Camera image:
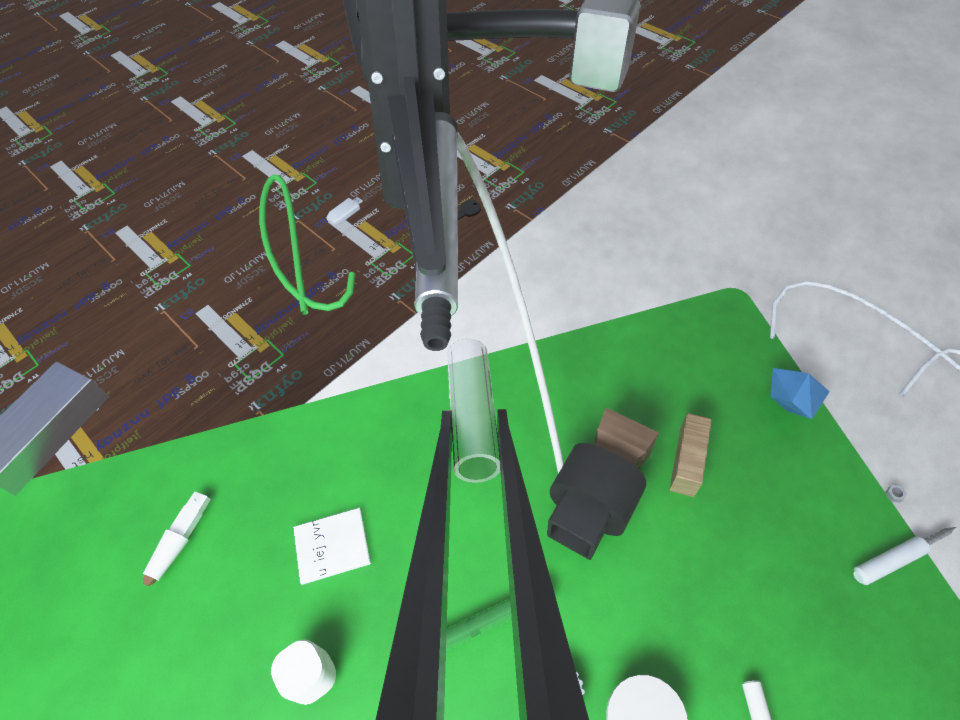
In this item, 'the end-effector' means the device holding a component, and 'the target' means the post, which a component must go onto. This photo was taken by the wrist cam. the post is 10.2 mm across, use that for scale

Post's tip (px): (435, 343)
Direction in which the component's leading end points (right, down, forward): [-0.08, -0.70, 0.71]
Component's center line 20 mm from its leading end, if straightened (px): (468, 404)

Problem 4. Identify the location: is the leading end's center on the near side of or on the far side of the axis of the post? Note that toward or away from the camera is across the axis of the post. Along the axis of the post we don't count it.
Far side

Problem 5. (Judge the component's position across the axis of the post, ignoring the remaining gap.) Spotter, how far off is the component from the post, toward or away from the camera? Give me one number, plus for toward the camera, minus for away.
-3 mm
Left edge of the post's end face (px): (423, 343)
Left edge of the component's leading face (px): (447, 353)

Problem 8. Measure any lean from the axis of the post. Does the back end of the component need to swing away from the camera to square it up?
Yes

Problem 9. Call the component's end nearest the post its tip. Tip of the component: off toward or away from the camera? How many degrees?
Away, 8°
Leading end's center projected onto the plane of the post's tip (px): (467, 350)
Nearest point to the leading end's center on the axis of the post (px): (435, 346)

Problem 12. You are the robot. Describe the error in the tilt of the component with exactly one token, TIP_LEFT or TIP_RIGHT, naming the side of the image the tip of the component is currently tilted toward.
TIP_LEFT
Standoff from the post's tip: 1 mm
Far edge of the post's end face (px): (435, 351)
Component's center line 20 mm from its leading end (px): (471, 398)
